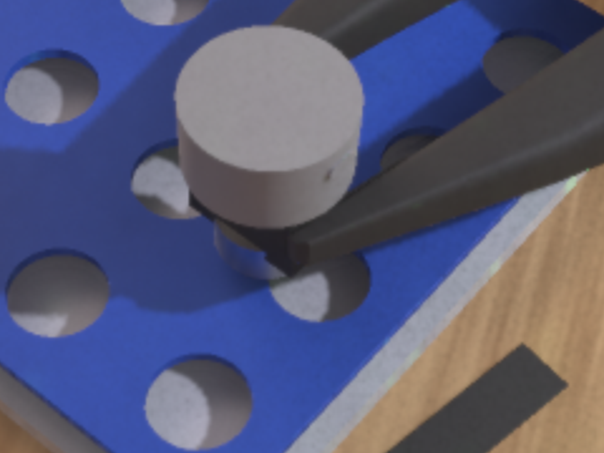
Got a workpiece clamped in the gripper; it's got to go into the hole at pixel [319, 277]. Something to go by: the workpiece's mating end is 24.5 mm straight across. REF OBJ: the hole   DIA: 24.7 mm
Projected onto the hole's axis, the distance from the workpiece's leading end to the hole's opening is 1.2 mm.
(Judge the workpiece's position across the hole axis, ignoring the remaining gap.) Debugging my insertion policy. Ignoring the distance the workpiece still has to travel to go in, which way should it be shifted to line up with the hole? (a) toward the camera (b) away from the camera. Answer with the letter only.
a

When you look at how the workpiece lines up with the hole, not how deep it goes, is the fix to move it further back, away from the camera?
No

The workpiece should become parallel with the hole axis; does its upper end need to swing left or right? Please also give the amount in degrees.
left, 1°
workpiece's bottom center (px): [265, 238]
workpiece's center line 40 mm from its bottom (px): [268, 126]
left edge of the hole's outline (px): [268, 274]
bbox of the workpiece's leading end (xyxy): [217, 200, 313, 279]
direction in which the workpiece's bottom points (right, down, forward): [-0.03, 0.43, 0.90]
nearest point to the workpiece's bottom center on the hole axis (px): [320, 274]
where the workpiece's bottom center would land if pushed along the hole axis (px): [265, 241]
